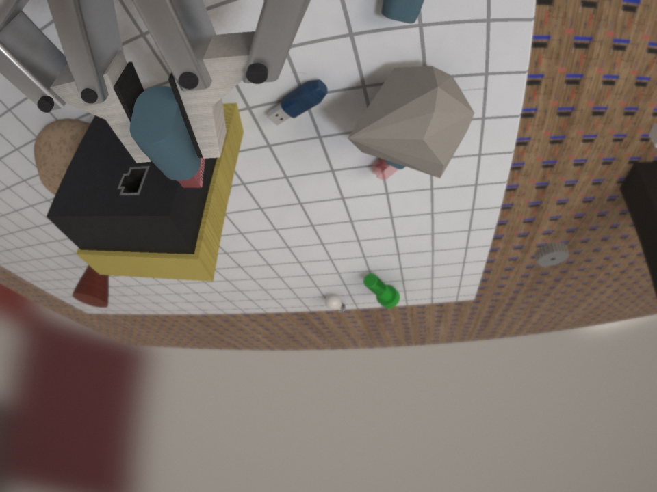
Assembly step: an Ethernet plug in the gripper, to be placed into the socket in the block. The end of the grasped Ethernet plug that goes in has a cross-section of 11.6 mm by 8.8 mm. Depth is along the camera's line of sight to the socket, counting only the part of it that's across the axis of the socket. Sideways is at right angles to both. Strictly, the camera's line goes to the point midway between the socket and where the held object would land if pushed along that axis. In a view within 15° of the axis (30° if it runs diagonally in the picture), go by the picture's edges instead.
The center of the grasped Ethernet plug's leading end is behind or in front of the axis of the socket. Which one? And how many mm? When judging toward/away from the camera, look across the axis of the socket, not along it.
In front, 24.6 mm
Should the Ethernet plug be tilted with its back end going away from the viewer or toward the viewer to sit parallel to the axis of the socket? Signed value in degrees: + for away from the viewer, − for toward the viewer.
20
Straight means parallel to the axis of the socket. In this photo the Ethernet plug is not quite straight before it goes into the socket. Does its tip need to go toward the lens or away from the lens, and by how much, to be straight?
Toward the lens, 20°
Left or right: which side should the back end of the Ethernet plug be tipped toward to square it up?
Right
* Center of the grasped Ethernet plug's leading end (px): (194, 171)
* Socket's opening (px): (134, 180)
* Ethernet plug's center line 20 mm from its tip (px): (178, 149)
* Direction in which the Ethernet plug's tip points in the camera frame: [-0.10, 0.14, 0.99]
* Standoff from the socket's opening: 11.8 mm
